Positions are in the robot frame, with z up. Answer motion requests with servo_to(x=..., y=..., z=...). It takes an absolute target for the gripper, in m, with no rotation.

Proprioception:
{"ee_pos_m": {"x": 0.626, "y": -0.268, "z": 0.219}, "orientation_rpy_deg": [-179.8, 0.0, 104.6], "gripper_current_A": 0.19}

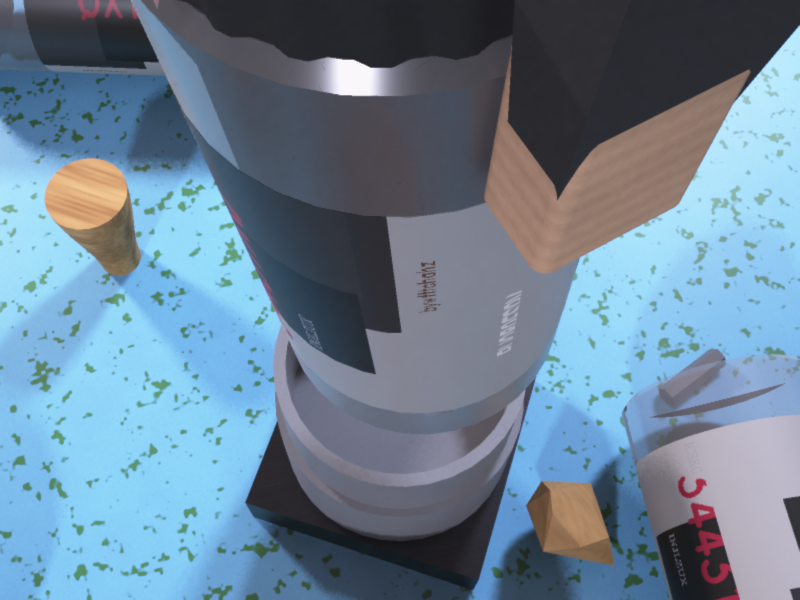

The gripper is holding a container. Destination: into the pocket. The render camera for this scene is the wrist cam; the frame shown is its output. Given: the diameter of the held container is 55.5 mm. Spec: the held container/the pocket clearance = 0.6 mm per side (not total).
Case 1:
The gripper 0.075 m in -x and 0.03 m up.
servo_to(x=0.551, y=-0.268, z=0.249)
